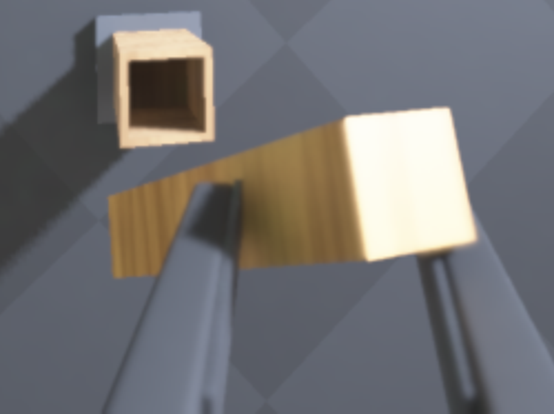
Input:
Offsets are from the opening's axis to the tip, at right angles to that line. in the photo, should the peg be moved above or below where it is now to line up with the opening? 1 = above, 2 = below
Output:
1

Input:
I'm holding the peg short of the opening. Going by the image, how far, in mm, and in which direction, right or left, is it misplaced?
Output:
4.1 mm, left

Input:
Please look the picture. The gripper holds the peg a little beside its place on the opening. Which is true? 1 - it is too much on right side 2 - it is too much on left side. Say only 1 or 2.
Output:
2

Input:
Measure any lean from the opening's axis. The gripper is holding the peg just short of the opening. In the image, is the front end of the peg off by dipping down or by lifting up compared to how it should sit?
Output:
down

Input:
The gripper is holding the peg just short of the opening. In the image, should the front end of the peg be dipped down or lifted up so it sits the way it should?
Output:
up

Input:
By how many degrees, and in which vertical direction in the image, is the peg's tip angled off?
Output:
18° down

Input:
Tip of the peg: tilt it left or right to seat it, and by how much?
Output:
Right by 15°

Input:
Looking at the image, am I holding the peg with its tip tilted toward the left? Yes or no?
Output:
Yes
